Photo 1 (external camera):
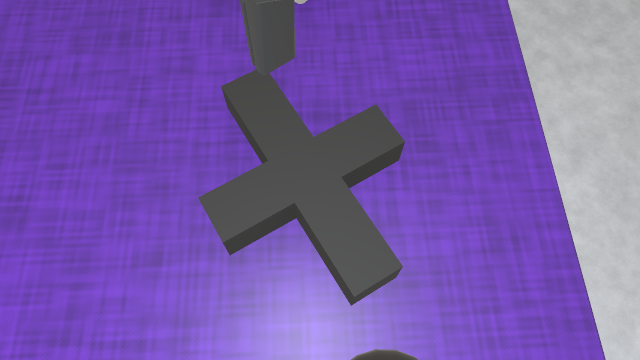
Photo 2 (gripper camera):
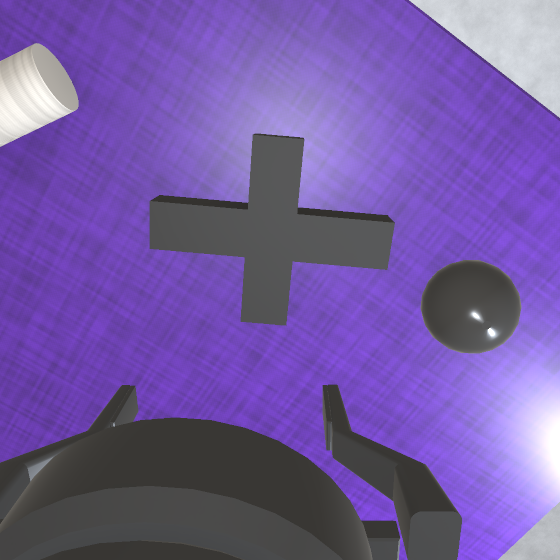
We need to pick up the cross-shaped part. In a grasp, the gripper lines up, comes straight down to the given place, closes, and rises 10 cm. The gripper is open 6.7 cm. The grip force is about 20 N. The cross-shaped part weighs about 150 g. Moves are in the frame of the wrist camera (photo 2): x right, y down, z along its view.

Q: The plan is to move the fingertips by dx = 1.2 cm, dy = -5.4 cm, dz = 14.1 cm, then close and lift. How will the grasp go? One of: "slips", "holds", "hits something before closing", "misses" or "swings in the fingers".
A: hits something before closing

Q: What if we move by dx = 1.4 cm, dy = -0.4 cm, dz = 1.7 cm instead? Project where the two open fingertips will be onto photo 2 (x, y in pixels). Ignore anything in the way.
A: (185, 379) and (355, 378)

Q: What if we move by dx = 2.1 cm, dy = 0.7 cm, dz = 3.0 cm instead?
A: (207, 397) and (366, 396)

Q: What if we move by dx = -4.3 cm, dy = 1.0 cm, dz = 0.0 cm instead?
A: (17, 425) and (201, 425)

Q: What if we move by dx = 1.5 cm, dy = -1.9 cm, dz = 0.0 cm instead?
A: (178, 346) and (363, 345)

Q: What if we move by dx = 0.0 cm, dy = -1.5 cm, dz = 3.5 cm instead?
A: (160, 343) and (315, 342)

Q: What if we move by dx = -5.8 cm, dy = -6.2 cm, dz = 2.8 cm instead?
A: (18, 233) and (177, 231)

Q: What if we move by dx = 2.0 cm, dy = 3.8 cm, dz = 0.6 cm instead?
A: (195, 496) and (374, 497)

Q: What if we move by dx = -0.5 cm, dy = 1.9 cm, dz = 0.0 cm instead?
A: (123, 450) and (308, 450)
